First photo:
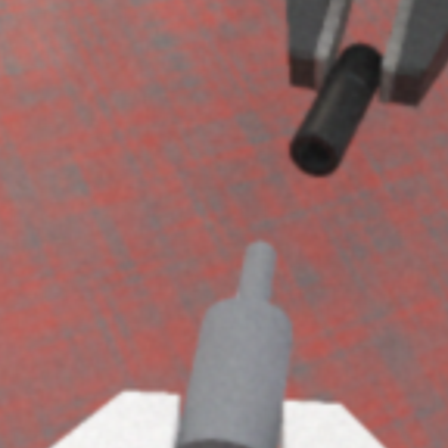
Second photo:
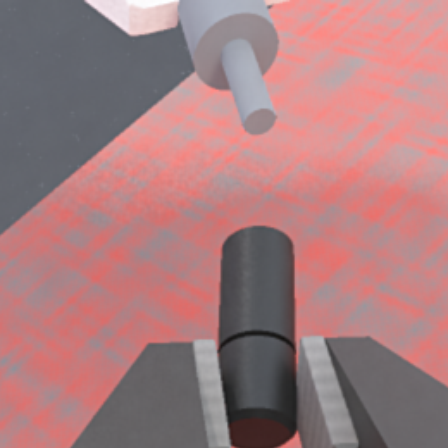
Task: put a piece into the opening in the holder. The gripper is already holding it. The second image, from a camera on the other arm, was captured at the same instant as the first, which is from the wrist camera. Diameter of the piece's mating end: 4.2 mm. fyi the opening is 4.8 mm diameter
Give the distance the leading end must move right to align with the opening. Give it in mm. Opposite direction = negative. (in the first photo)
0
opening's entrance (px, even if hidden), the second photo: (257, 248)
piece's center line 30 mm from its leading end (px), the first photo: (227, 440)
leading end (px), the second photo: (259, 122)
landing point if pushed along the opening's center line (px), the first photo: (312, 156)

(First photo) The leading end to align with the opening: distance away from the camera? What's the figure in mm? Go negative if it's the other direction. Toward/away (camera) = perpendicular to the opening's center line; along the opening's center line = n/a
0

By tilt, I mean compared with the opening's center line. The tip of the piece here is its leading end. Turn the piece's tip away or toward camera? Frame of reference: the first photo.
toward

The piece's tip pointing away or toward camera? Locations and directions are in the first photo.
away
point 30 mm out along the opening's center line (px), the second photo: (259, 73)
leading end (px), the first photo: (261, 252)
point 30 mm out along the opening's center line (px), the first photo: (236, 301)
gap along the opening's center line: 21 mm
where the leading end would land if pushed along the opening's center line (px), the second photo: (258, 249)
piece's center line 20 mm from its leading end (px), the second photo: (225, 22)

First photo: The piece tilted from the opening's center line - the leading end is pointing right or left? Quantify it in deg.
left, 13°

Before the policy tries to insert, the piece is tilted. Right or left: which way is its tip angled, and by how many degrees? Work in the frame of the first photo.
Left, 13 degrees
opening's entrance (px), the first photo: (313, 156)

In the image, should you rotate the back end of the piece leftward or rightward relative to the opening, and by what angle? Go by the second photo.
Rightward, 14°

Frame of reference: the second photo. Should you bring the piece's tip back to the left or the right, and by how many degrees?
The left, 14°
